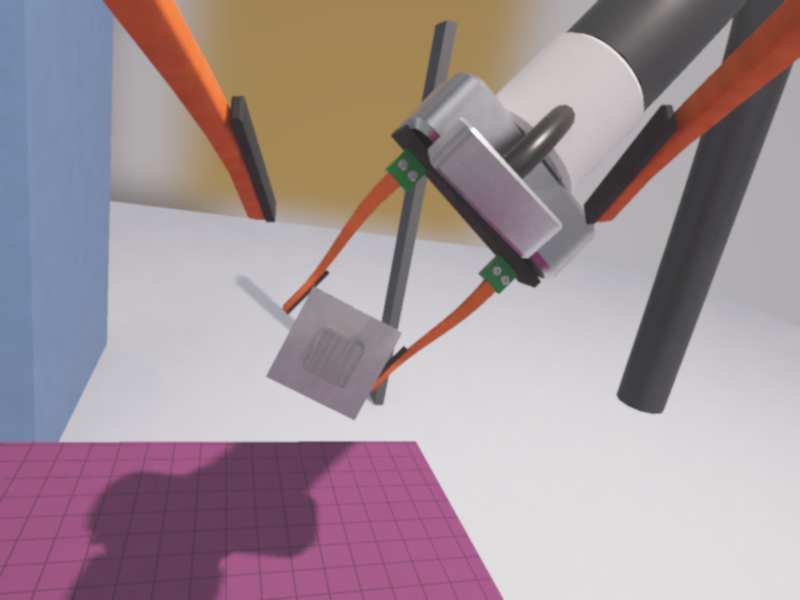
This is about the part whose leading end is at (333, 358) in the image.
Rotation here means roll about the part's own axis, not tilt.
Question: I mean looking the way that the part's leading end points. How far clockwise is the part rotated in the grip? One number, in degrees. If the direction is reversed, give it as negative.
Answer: 17.2
